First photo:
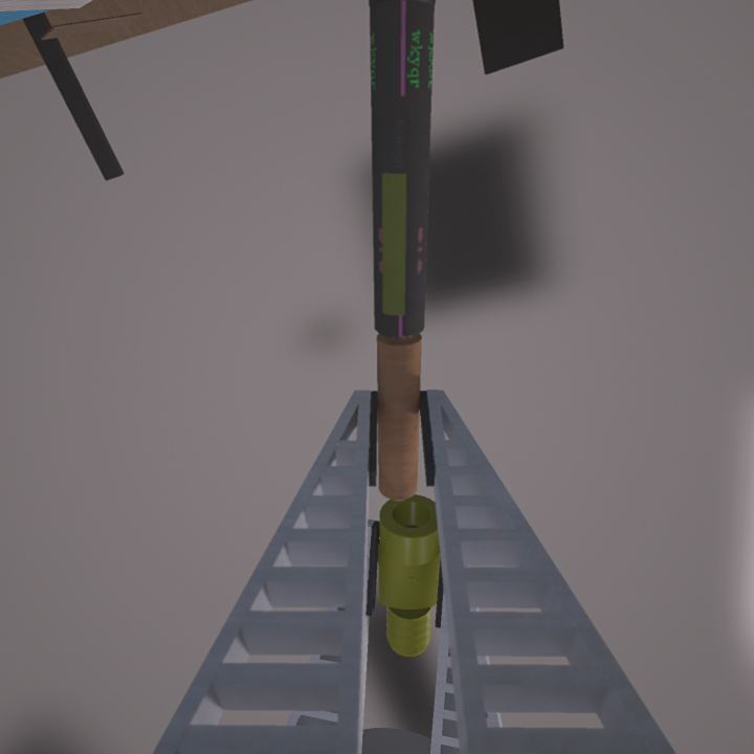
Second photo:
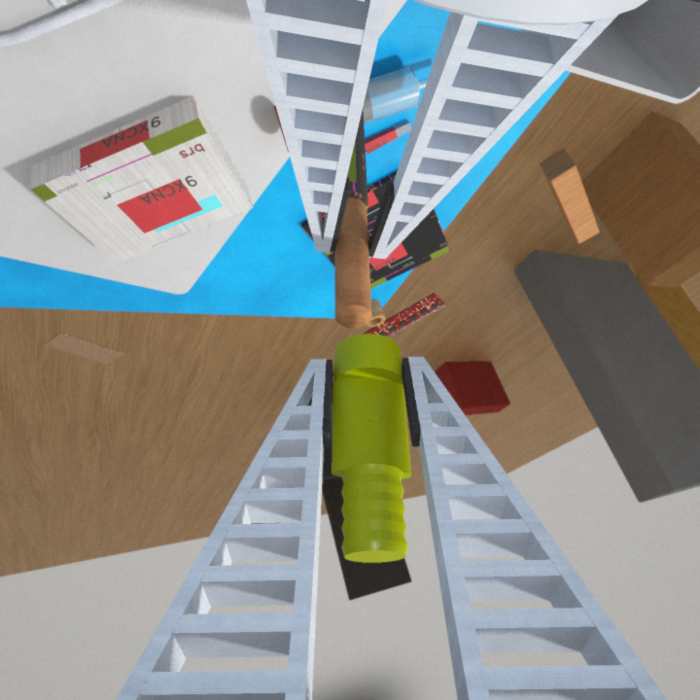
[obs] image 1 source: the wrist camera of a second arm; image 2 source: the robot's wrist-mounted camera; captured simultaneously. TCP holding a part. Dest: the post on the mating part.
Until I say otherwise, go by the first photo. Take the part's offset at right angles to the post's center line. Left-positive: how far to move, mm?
4.2 mm
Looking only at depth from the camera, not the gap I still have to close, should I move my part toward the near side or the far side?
Toward the near side.
